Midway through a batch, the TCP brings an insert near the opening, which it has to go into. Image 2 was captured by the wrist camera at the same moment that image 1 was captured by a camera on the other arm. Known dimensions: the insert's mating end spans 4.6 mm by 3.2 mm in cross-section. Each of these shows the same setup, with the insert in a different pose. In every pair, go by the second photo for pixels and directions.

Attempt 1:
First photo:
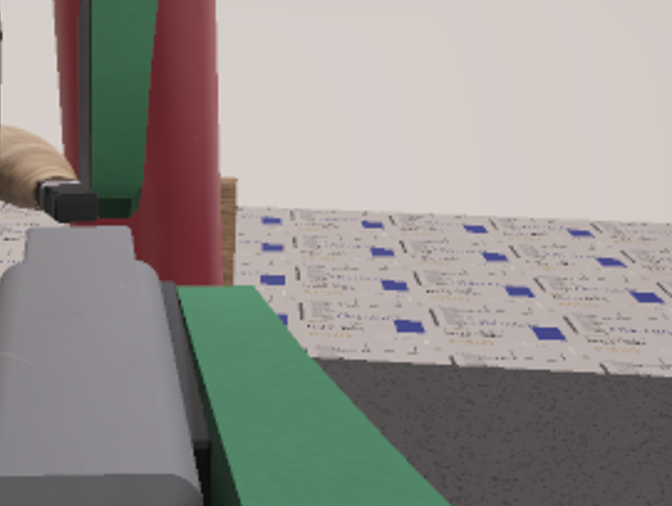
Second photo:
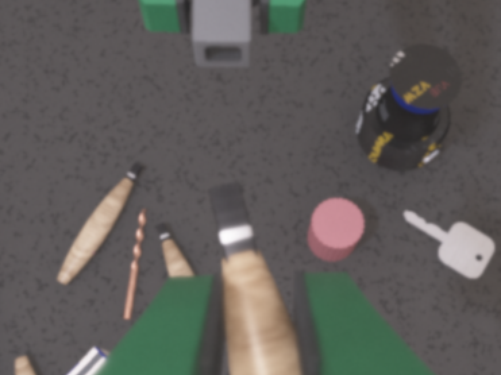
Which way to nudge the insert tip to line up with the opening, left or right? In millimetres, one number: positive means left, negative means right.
0
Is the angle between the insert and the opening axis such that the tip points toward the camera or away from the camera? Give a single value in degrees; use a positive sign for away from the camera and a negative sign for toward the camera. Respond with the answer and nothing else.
-8
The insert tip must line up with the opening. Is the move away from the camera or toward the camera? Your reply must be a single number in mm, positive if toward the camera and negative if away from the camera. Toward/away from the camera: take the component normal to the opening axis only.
2
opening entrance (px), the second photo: [223, 54]
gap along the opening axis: 21 mm

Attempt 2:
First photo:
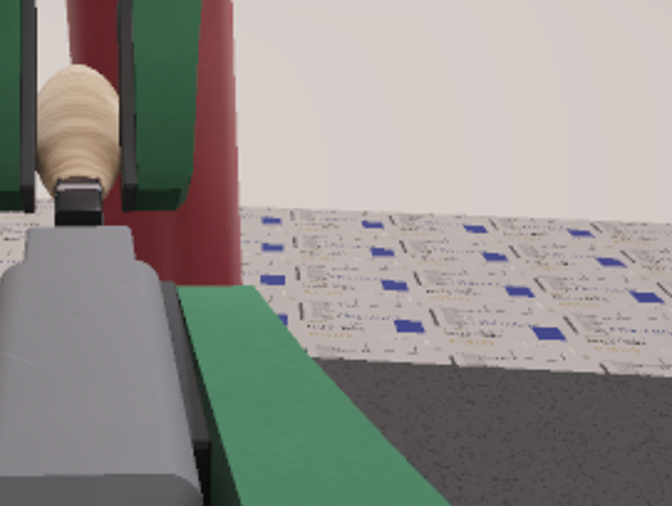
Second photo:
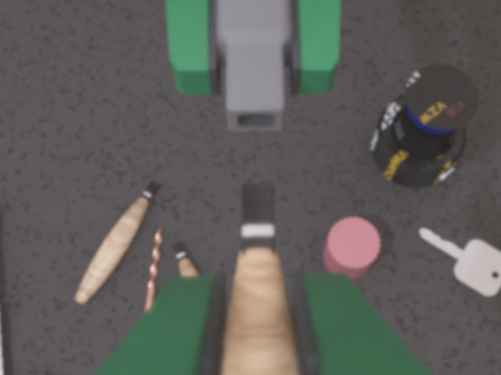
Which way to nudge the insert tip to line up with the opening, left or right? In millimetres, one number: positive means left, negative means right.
0
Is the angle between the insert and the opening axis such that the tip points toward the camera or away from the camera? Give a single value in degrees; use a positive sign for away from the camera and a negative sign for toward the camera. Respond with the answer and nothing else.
0
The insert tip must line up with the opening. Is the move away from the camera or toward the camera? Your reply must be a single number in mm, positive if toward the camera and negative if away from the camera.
0
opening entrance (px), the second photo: [256, 121]
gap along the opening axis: 11 mm

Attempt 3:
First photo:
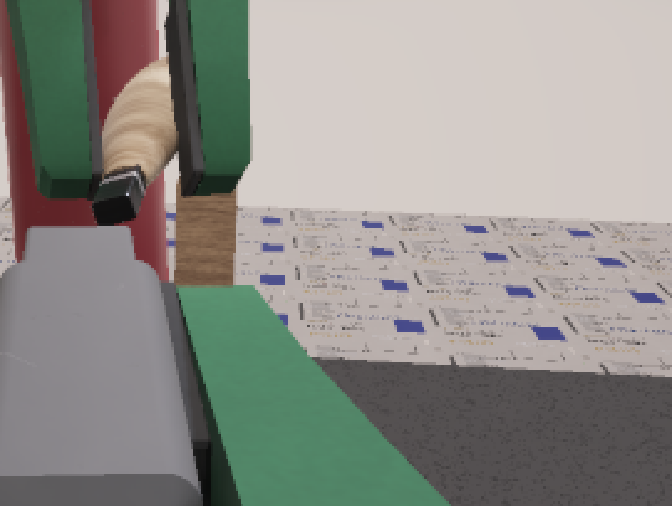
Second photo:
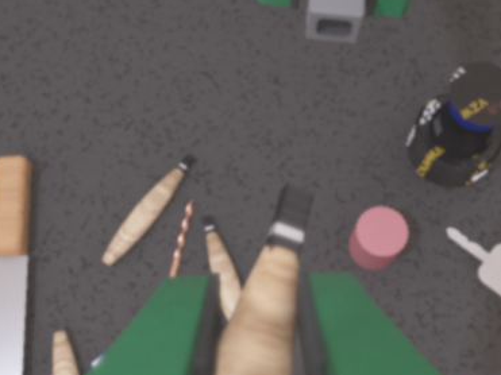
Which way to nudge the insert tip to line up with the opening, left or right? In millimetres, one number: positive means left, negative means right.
-4
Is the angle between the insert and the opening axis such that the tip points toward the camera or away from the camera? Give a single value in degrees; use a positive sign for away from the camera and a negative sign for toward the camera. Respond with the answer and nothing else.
2
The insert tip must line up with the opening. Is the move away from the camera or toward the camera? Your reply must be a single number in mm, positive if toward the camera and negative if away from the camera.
4
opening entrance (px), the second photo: [333, 28]
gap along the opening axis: 28 mm

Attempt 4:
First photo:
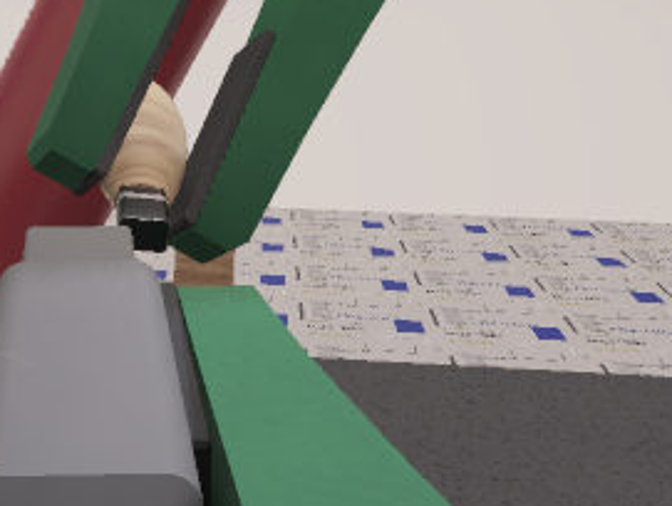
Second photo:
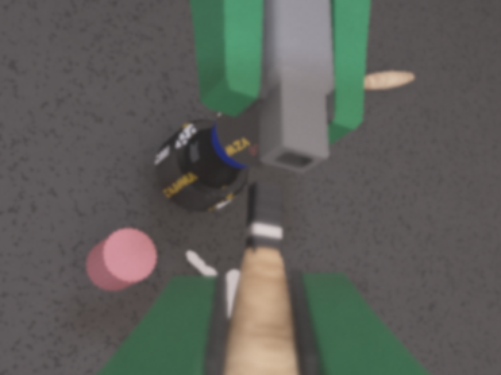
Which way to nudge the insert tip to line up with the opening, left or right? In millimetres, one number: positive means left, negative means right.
-4
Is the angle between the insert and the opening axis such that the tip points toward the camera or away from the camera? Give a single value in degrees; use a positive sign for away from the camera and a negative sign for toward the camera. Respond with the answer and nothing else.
0
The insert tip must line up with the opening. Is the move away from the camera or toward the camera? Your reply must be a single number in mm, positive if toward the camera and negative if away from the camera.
-4
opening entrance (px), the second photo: [294, 160]
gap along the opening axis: 6 mm
